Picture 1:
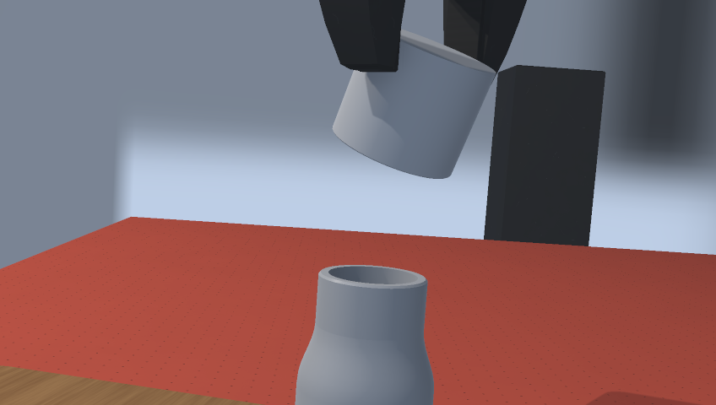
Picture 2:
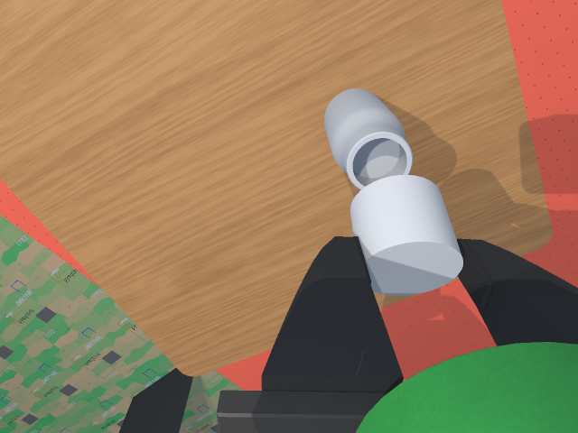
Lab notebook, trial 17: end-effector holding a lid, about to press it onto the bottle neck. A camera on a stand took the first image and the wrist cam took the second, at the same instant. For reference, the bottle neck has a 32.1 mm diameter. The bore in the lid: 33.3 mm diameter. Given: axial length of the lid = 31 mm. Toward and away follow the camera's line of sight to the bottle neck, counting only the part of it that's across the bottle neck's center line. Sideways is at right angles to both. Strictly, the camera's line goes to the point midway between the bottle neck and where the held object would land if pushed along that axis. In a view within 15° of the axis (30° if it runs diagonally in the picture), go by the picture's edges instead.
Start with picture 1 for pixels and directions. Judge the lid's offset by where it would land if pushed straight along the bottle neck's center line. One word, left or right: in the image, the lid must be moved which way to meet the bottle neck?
left
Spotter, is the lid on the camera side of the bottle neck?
Yes
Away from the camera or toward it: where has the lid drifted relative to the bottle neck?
Toward it
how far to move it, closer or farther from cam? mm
farther, 3.2 mm
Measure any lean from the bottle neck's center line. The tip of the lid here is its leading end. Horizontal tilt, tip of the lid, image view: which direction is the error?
Left
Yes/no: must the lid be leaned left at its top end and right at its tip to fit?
yes
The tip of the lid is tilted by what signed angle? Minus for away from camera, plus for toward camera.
-14°
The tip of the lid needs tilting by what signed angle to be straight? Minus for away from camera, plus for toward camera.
+14°
